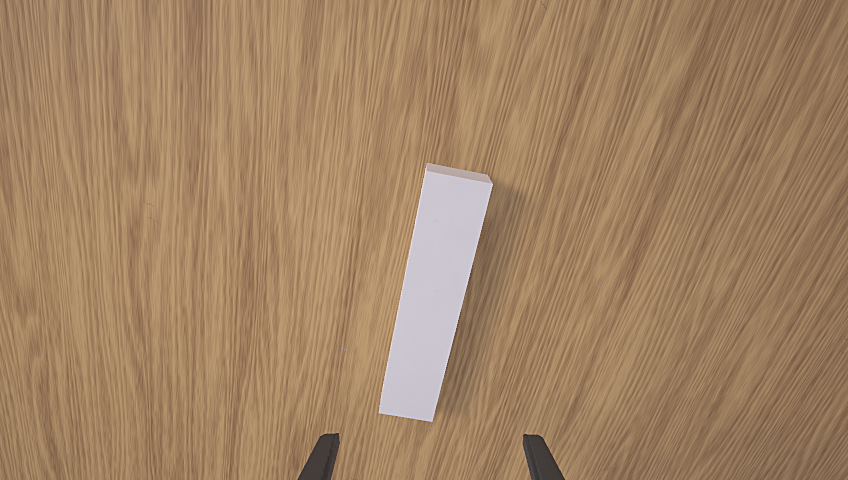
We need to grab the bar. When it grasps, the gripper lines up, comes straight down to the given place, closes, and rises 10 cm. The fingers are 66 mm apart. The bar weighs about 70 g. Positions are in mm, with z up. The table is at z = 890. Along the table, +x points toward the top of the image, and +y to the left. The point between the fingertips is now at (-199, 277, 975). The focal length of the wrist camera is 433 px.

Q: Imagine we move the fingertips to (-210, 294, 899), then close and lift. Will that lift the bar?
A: Yes.

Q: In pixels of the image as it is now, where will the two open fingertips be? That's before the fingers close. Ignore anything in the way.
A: (337, 342) and (461, 342)

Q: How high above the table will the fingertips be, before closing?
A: 9 mm
